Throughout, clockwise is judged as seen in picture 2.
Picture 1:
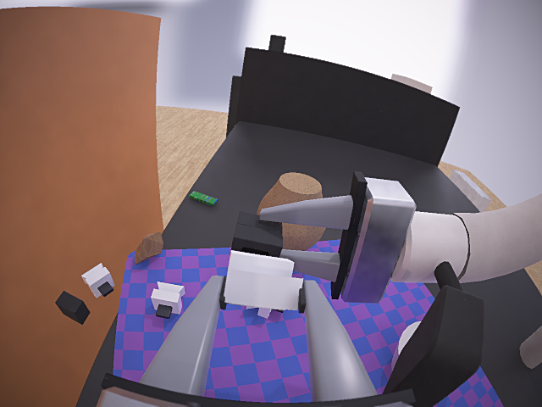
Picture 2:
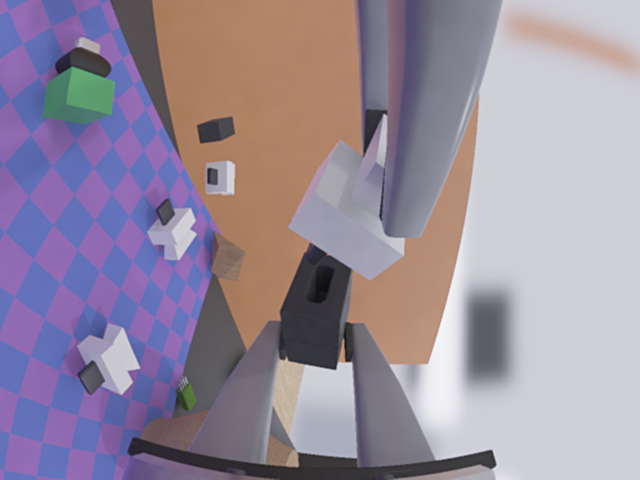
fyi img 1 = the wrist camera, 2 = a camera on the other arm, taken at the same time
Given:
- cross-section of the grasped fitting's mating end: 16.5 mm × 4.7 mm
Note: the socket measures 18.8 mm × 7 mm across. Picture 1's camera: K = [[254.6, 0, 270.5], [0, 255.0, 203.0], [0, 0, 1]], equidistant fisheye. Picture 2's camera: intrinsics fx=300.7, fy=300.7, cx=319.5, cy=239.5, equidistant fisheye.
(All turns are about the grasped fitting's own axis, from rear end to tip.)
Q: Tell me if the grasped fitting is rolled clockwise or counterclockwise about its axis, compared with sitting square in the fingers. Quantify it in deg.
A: clockwise, 7 degrees
